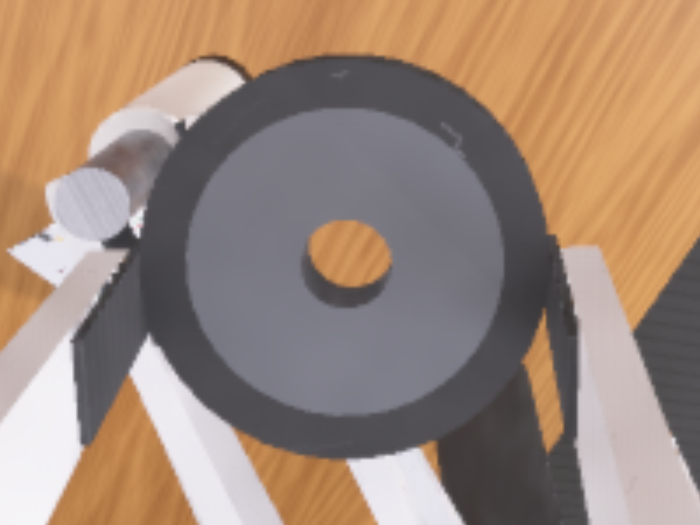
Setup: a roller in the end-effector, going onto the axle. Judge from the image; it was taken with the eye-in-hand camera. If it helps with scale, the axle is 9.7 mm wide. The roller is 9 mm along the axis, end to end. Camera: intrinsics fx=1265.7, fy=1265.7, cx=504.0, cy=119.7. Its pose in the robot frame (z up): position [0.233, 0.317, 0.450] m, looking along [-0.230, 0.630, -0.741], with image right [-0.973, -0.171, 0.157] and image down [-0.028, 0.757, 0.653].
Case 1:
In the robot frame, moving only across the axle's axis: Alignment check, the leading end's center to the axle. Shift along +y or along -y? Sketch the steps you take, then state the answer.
Move right ≈ -34.0 mm, along [-0.98, -0.15, 0.12]
Move down in the image ≈ -3.2 mm, along [-0.07, 0.86, 0.51]
y: -34.0 × -0.15 + -3.2 × 0.86 = 2.3 mm
So: +y
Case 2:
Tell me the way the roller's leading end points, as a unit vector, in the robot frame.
[-0.18, 0.52, -0.83]
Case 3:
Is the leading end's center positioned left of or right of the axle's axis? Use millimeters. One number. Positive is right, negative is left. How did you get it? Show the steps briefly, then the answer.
Leading end at [352, 245], axle at [92, 204]
Gap along the axis ≈ 9.2 mm
Pushed straight on, it lands at [357, 225]
Its miss has a component of 264.2 px right
Scale that way ≈ 7.76 px/mm
Offset = 264.2 / 7.76 = 34.0 mm
So: +34.0
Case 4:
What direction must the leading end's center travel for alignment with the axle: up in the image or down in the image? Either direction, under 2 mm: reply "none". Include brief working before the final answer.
Leading end at [352, 245], axle at [92, 204]
Gap along the axis ≈ 9.2 mm
Pushed straight on, it lands at [357, 225]
Its miss has a component of 24.0 px down in the image
Scale that way ≈ 7.47 px/mm
Offset = 24.0 / 7.47 = 3.2 mm
So: Up
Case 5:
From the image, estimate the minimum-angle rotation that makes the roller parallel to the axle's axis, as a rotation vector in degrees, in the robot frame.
[-2, 0, 0]
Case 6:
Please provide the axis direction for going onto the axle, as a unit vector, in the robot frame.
[-0.18, 0.49, -0.85]
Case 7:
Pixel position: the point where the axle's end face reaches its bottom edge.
[94, 241]
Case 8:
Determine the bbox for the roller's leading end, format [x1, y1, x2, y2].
[157, 52, 544, 429]
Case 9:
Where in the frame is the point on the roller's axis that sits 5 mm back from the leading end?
[348, 255]
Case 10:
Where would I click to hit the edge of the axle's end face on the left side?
[53, 205]
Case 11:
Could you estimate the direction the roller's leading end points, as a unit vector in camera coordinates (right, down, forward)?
[-0.04, -0.14, 0.99]
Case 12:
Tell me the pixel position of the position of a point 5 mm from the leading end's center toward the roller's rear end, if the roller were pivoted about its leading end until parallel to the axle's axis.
[349, 256]
